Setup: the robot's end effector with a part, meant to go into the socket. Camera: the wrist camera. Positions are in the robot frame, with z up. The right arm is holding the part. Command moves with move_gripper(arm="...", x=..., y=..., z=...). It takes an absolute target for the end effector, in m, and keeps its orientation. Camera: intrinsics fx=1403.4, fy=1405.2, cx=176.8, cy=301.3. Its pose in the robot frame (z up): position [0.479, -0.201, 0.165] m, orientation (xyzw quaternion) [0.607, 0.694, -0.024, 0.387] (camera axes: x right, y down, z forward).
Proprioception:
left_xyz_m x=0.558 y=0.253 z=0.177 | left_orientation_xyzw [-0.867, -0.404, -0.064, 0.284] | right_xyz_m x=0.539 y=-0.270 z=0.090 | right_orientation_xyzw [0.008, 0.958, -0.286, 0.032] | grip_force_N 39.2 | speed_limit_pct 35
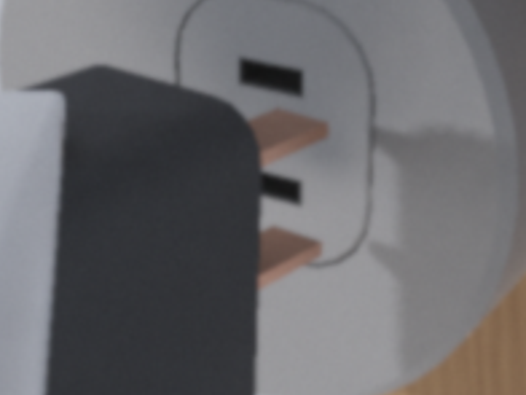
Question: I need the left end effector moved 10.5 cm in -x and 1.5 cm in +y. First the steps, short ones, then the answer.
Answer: Now at x=0.558 y=0.253 z=0.177
Move by x=-0.105 y=0.015 z=0.000
x: 0.558 - 0.105 = 0.453
y: 0.253 + 0.015 = 0.268
z: 0.177 + 0.000 = 0.177
Answer: move_gripper(arm="left", x=0.453, y=0.268, z=0.177)
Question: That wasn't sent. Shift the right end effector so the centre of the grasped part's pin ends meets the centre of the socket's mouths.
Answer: move_gripper(arm="right", x=0.539, y=-0.279, z=0.081)
